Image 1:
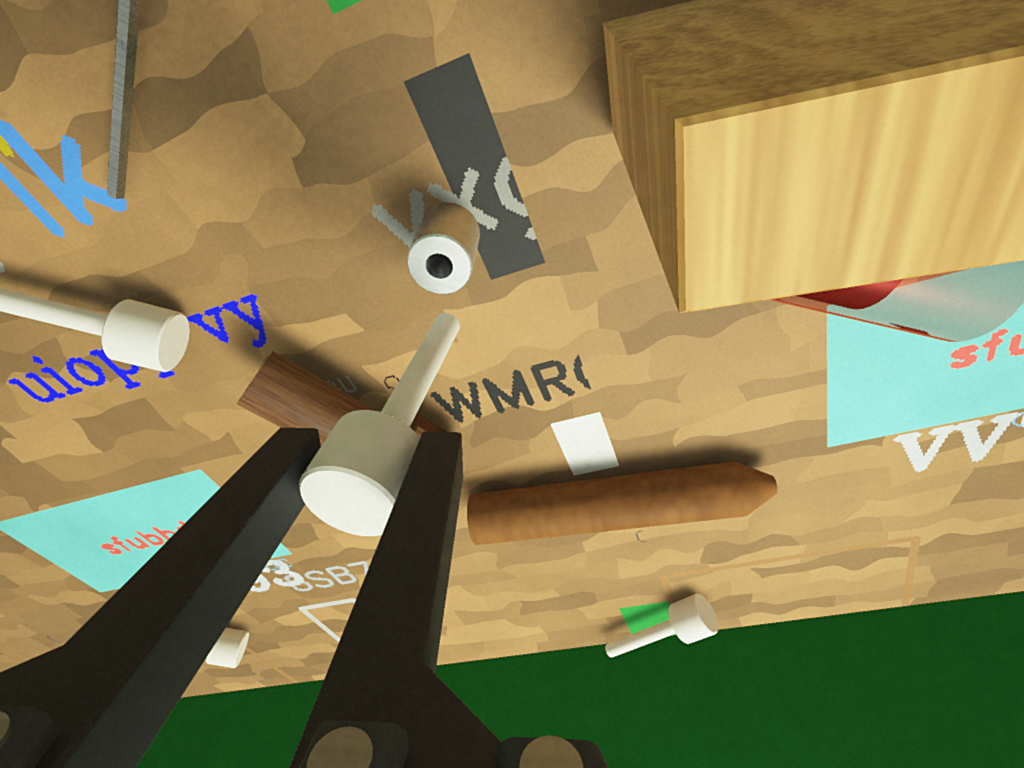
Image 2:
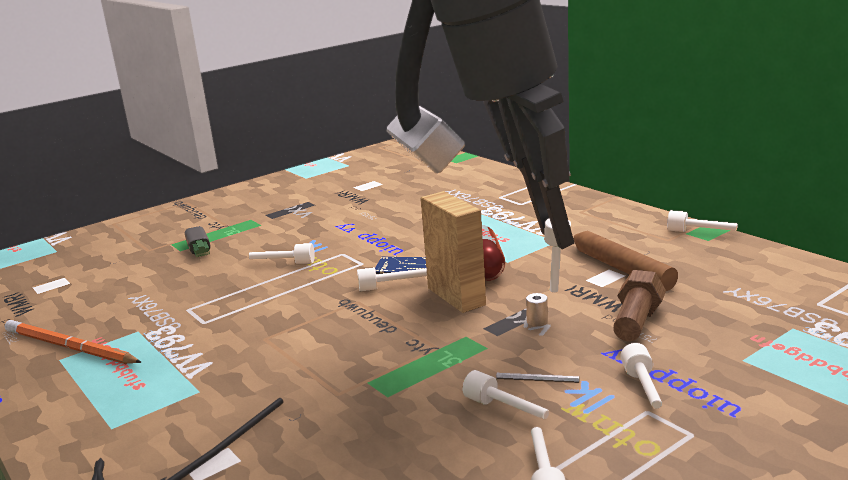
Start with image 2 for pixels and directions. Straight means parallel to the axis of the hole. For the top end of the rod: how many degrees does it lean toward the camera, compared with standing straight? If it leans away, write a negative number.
+8.3°

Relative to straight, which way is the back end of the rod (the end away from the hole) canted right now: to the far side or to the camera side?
Camera side

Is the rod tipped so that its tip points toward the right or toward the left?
Its tip points toward the left.

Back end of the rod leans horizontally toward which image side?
Right

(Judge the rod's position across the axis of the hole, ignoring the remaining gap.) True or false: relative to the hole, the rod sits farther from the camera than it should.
True

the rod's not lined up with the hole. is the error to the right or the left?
to the right

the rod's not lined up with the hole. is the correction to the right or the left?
to the left
